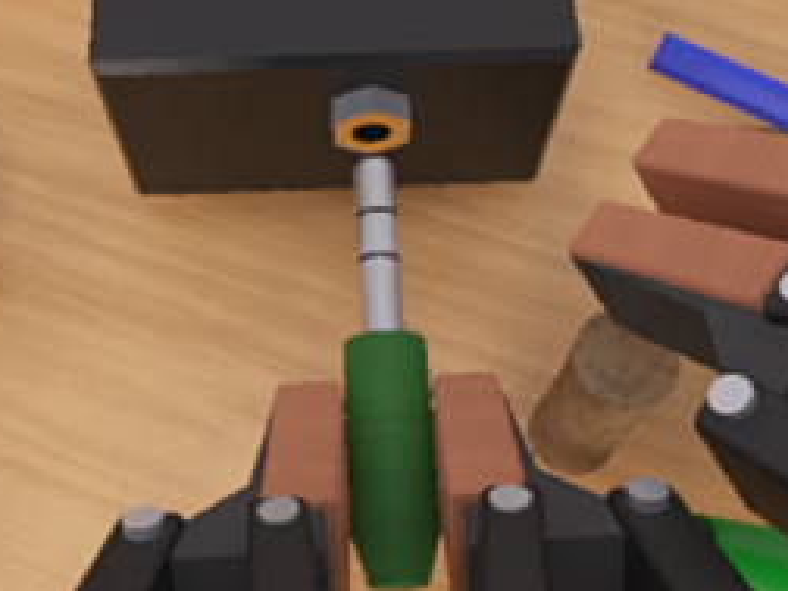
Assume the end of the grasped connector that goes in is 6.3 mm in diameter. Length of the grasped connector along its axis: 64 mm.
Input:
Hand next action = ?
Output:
It's lined up and straight, so guide it straight in.

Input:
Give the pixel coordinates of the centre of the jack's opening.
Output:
(371, 132)

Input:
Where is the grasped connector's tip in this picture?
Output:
(373, 164)

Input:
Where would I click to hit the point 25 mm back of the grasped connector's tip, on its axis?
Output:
(382, 312)

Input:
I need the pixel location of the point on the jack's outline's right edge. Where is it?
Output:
(391, 131)

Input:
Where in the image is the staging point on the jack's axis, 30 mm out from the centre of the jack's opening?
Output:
(382, 307)

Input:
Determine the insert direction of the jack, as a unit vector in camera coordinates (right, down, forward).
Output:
[-0.05, -0.90, 0.44]

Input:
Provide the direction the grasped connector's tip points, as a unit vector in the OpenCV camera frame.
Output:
[-0.05, -0.90, 0.44]

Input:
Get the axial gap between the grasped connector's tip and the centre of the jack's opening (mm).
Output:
5.7

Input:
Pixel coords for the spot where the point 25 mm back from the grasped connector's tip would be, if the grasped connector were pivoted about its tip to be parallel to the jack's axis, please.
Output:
(382, 312)

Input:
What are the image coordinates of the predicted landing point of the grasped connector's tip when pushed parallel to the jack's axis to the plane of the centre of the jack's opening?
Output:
(371, 133)
